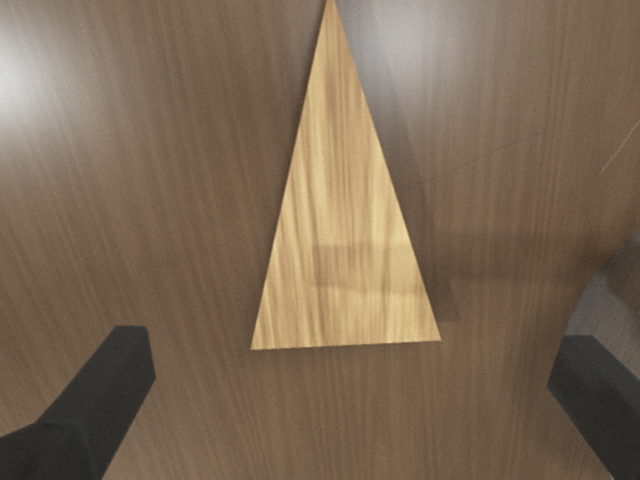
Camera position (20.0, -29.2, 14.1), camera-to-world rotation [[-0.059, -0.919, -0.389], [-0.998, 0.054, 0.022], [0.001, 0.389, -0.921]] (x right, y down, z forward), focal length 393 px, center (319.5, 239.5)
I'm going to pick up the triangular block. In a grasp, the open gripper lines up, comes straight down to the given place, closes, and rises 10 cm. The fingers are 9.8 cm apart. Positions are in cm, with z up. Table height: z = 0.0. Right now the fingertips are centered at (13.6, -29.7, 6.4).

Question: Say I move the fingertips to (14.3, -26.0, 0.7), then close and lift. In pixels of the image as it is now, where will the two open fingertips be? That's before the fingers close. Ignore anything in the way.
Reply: (110, 241) and (372, 247)

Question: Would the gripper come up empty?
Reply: Yes
